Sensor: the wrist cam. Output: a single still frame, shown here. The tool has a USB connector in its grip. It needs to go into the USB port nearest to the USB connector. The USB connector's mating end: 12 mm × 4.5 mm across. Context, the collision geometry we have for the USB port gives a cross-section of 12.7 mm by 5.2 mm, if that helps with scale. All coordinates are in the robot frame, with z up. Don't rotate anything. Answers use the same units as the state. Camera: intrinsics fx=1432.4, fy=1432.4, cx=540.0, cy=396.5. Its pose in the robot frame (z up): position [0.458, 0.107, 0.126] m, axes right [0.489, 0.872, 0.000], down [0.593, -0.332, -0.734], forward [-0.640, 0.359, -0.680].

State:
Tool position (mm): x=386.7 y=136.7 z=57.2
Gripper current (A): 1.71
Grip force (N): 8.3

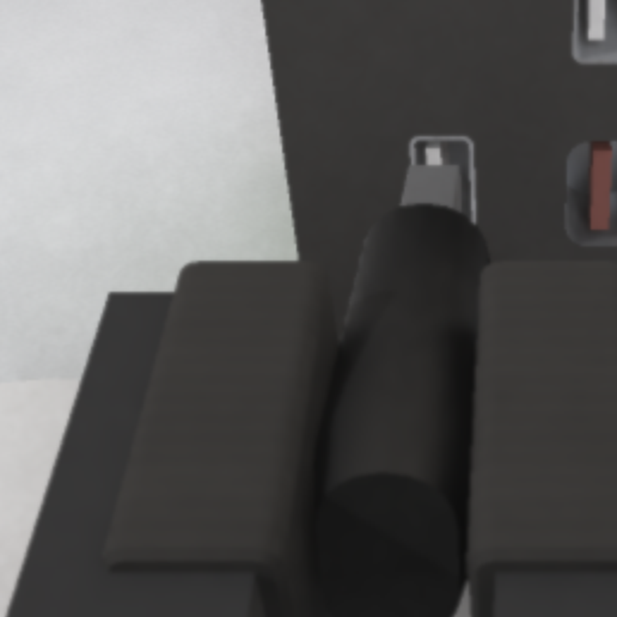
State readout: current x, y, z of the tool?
x=386.7 y=136.7 z=57.2
